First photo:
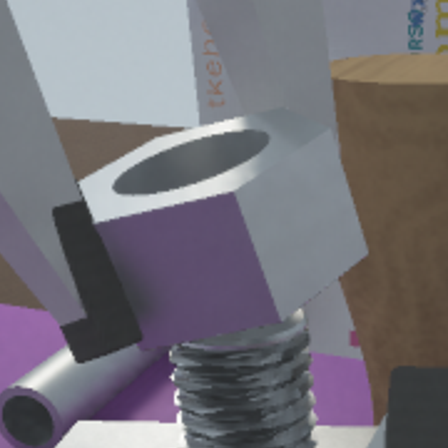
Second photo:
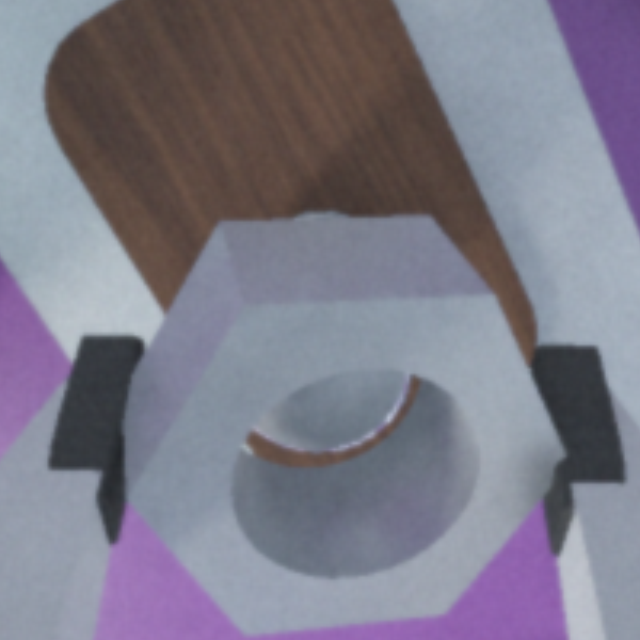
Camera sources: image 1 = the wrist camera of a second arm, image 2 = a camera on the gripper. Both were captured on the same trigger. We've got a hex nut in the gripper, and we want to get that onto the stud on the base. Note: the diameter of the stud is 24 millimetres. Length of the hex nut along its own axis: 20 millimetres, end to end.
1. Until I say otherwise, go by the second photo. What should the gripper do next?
Swing the hex nut's back end 13 deg to the left and 7 deg nearer to the camera, pivoting on its leading end. Shift the hex nut 1.2 mm further from the camera. Then push it straight on.
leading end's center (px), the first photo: (237, 283)
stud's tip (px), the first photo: (237, 317)
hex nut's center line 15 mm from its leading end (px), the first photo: (204, 195)
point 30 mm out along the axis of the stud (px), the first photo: (218, 129)
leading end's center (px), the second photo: (318, 379)
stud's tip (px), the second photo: (316, 369)
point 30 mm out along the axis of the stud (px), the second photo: (307, 485)
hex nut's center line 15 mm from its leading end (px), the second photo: (346, 450)
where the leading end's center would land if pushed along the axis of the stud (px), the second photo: (320, 360)
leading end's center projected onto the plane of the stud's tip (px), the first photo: (241, 319)

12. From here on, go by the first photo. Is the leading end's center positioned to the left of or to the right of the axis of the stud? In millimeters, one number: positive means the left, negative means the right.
-0.6
